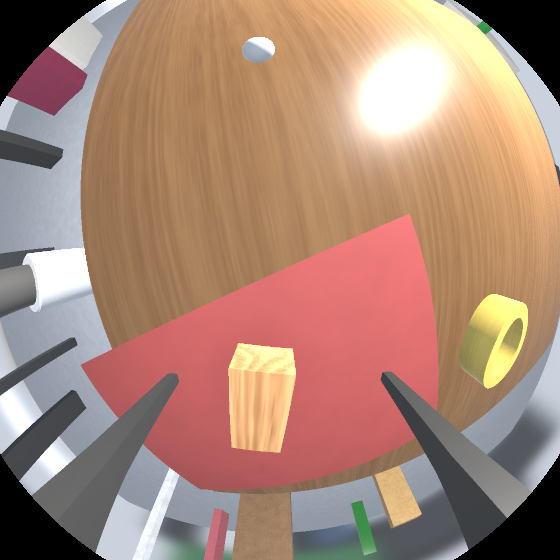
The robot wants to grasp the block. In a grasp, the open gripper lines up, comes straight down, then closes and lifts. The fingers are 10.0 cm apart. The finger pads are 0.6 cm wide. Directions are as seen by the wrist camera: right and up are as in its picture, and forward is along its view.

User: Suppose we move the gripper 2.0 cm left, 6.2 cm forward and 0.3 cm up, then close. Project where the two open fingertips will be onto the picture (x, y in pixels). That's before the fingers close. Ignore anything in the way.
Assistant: (191, 337) and (320, 338)

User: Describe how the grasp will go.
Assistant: The fingers miss it, and close on air.
